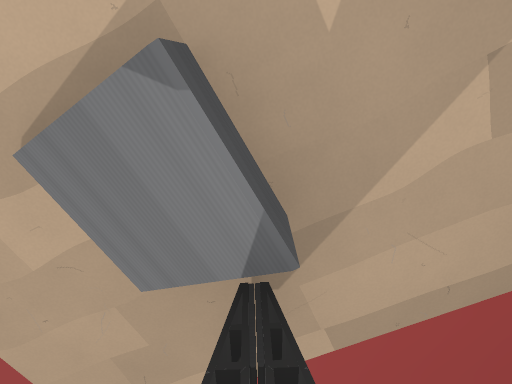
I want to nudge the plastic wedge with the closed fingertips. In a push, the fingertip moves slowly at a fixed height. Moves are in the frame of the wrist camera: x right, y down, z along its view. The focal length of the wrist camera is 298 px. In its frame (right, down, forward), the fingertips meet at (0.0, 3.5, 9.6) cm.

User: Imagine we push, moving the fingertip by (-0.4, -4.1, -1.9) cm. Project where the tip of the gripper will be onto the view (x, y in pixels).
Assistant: (239, 167)

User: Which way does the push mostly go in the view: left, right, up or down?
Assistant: up

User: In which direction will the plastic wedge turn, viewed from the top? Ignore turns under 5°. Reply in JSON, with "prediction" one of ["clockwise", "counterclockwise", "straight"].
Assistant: {"prediction": "counterclockwise"}

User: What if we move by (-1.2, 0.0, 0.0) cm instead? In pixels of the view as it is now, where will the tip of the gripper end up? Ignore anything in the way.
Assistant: (217, 300)

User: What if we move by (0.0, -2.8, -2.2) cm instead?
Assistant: (254, 218)
